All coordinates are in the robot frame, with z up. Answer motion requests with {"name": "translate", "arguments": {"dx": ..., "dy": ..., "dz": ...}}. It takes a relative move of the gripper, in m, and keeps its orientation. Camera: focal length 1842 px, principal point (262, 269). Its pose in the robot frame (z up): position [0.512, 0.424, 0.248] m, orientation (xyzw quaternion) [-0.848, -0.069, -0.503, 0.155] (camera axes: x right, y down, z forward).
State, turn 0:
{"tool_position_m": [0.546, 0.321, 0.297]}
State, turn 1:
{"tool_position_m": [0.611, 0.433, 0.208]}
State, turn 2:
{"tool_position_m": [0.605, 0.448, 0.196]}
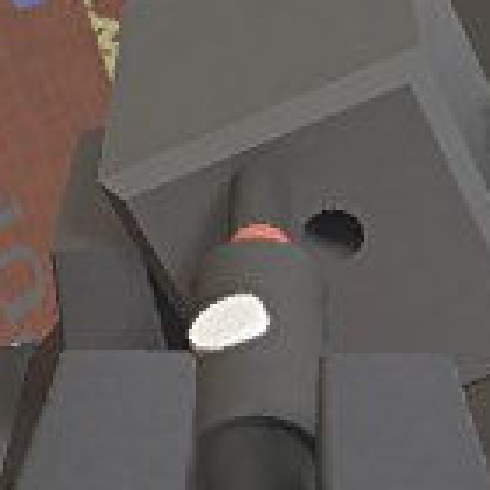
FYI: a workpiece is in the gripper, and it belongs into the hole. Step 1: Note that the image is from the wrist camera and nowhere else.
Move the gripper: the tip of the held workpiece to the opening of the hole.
{"name": "translate", "arguments": {"dx": 0.006, "dy": -0.003, "dz": 0.003}}

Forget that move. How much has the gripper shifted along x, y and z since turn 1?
[-0.006, 0.015, -0.012]
